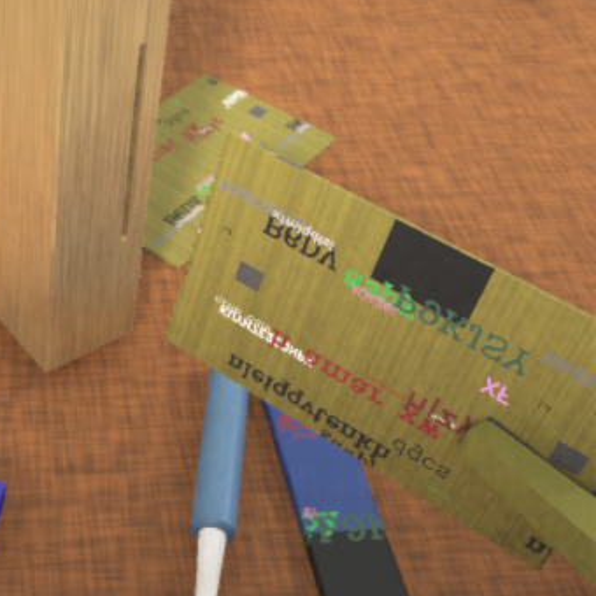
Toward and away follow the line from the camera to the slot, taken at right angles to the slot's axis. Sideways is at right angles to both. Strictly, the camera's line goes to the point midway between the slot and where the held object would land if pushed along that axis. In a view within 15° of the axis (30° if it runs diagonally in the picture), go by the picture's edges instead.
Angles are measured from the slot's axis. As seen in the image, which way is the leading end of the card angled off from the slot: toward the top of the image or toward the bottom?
bottom

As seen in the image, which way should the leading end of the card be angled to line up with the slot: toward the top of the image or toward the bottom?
top

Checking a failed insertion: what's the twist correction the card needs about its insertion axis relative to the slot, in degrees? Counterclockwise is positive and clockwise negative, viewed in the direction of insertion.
9°

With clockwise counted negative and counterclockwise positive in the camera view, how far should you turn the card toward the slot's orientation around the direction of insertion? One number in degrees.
+9°

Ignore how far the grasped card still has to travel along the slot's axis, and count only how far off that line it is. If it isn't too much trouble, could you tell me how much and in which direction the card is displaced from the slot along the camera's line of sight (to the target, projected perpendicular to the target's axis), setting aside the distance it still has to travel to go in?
1.8 mm toward the camera

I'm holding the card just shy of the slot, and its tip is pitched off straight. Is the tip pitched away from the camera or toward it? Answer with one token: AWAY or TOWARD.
TOWARD

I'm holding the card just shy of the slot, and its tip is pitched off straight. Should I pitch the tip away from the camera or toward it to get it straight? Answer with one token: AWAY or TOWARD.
AWAY

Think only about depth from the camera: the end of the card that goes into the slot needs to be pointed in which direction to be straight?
Away from the camera

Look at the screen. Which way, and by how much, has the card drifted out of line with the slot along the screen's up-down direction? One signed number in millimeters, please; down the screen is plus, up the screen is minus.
+6.0 mm

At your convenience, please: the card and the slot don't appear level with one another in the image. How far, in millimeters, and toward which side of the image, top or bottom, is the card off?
Toward the bottom, 6.0 mm
